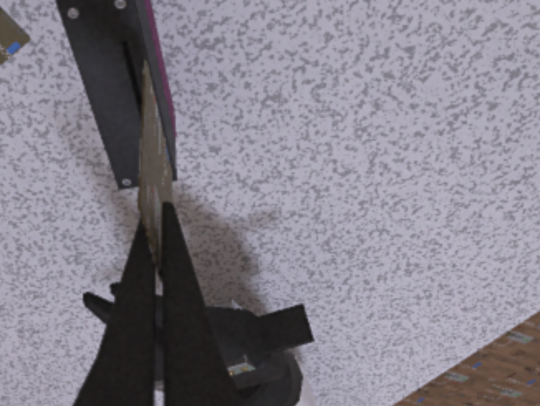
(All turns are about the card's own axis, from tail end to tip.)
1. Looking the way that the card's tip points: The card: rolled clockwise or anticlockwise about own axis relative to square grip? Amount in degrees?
11.1° anticlockwise
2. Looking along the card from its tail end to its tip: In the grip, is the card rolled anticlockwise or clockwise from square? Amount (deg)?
11.1° anticlockwise
